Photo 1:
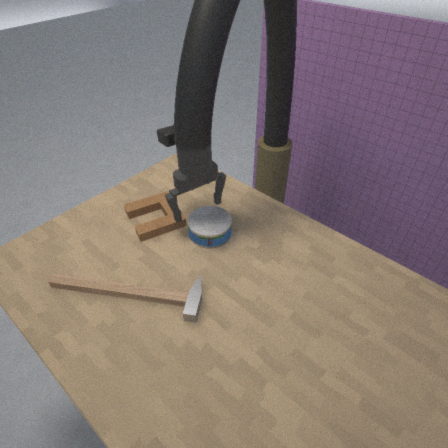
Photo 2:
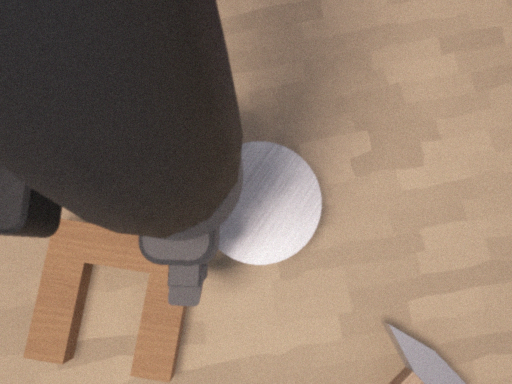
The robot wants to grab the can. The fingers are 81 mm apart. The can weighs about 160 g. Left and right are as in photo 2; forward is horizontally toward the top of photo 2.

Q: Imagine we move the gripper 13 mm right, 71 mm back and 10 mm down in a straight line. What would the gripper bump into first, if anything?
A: The can
